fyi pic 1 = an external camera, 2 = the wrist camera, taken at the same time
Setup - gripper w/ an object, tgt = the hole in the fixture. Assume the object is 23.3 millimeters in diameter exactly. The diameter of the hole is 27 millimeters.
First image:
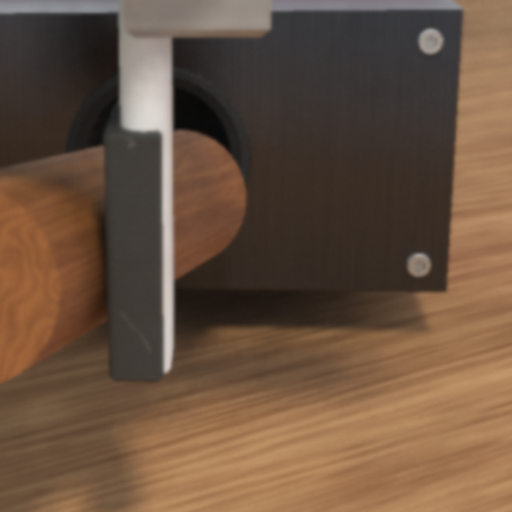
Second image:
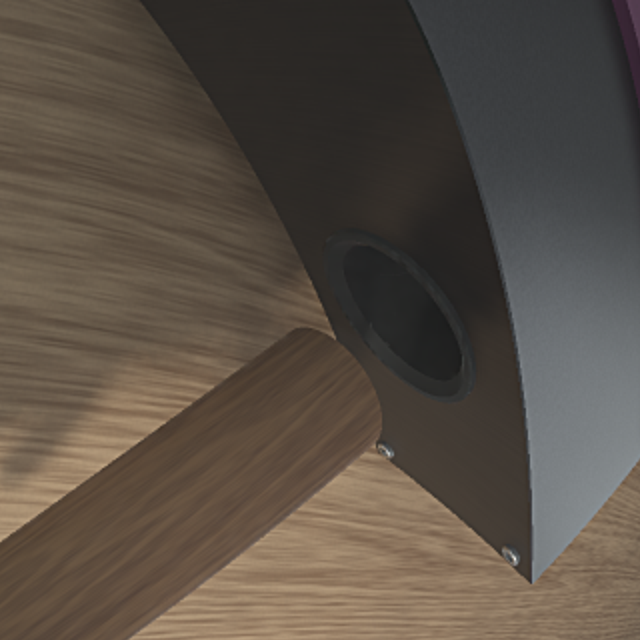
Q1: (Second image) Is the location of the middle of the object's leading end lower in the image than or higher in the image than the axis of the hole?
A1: lower
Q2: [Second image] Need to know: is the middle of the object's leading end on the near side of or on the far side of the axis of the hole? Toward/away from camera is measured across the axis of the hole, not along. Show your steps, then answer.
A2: The second image: leading end at (330, 388), hole at (394, 320)
The first image: leading end at (179, 198), hole at (157, 159)
Let g be the gap along the axis, d the offset away from the second image's camera, and s the offset downward in the second image
s ≈ 1.1 mm
In the second image it looks 16.7 mm out along the axis: 0.89 g + 0.46 d = 16.7
In the first image it looks 5.7 mm across the axis (right is positive): 0.88 d + 0.47 s = 5.7
Solving: g = 15.7 mm, d = 5.9 mm
=> far side
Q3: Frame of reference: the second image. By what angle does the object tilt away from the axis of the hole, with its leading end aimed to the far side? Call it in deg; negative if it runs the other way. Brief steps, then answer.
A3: If it were straight, the object would be seen about 70° from end-on
It's seen about 57° from end-on
Its rear end leans 70 - 57 = 13° to the near side, so its leading end points to the far side
=> 13
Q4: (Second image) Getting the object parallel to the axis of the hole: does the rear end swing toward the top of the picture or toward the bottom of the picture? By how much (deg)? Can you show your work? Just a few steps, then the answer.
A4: Leading end at (330, 388)
50 mm back along its center line: (108, 558)
If it were straight, that would be at (115, 574)
The difference has a component of 16.1 px toward the top of the picture
At about 6.23 px/mm, that's 16.1 / 6.23 = 2.6 mm
Its rear end leans asin(2.6 / 50) = 3° that way, so its leading end points toward the bottom of the picture
=> 3 degrees down
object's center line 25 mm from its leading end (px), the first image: (140, 214)
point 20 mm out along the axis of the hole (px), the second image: (317, 391)
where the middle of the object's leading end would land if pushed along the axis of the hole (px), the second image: (388, 335)
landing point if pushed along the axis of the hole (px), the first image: (183, 178)
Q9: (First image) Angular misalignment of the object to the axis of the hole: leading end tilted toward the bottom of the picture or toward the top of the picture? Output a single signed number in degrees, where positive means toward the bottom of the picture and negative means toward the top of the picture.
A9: 7
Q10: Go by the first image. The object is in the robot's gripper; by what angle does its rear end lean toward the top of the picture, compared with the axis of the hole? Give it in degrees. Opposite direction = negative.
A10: 7
